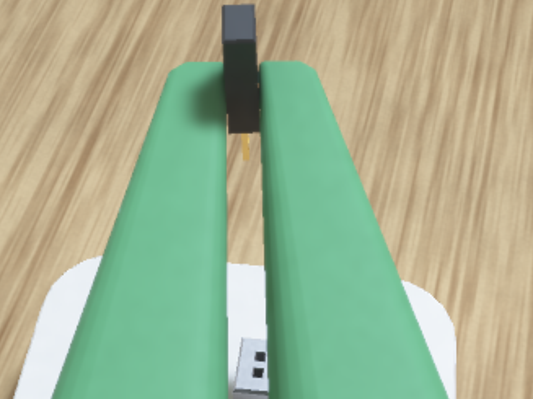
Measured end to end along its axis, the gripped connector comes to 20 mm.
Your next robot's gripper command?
Roll the gripped connector 9° clockwise, as seen from its top. Then guide it straight in.
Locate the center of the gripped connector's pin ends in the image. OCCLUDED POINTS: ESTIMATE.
(245, 149)
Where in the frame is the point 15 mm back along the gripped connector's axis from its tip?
(240, 55)
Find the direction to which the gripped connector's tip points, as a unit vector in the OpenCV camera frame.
[0.04, 0.76, 0.64]
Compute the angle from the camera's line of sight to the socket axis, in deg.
33°
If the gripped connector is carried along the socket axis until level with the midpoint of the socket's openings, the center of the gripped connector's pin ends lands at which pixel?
(258, 364)
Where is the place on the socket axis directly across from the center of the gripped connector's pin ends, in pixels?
(246, 150)
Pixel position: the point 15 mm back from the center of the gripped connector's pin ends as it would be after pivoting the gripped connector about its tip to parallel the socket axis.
(240, 55)
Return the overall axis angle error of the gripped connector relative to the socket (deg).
0°
